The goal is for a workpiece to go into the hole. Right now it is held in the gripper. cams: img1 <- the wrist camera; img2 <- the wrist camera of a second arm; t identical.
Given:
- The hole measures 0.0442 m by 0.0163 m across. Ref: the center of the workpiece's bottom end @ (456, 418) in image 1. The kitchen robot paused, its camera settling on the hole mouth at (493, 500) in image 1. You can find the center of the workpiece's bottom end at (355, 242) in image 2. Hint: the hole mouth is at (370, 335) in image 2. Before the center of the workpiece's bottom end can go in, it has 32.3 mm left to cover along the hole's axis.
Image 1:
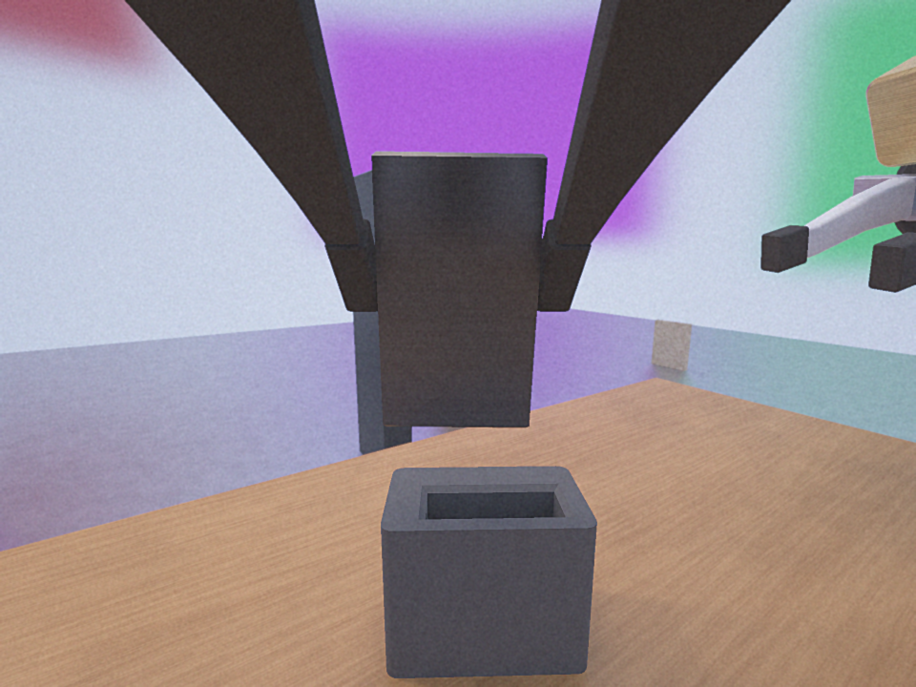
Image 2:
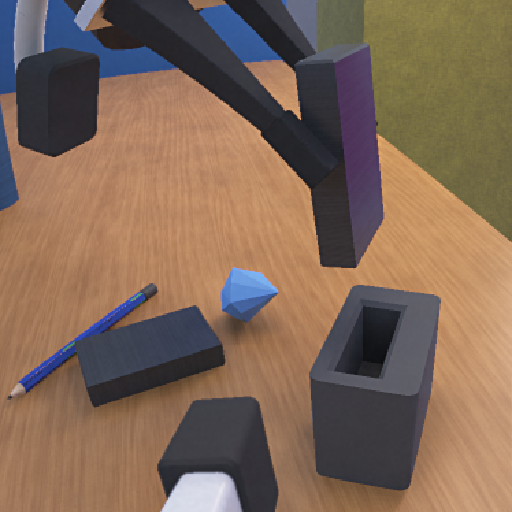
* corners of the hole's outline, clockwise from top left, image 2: (363, 301), (401, 307), (378, 375), (333, 367)
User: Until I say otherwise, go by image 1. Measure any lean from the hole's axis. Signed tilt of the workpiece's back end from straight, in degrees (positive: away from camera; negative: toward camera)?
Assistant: -6°
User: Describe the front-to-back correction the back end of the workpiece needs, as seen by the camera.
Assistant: Leaning away from the camera
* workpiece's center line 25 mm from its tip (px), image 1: (457, 336)
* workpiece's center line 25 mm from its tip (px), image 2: (348, 180)
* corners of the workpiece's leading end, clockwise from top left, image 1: (392, 409), (519, 410), (525, 428), (387, 426)
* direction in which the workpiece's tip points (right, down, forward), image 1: [-0.01, 0.95, 0.31]
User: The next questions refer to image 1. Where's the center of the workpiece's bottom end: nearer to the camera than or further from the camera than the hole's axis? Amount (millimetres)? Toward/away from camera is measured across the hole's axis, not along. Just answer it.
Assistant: 10 mm nearer
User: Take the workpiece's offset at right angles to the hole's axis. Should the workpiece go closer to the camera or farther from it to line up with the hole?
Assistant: Farther
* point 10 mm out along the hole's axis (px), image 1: (494, 472)
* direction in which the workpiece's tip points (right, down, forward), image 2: [0.08, 0.88, 0.47]
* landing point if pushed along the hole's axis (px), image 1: (456, 517)
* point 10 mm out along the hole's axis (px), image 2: (370, 313)
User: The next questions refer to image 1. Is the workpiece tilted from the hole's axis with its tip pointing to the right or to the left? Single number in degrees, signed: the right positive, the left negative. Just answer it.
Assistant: -1
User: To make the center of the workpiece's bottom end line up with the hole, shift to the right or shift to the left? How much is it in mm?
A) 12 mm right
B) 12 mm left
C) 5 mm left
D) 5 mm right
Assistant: A
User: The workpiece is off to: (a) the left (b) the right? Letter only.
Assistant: a
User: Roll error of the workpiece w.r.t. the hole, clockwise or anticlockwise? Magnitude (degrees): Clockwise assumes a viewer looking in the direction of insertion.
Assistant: 1° clockwise
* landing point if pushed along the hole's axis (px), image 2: (354, 314)
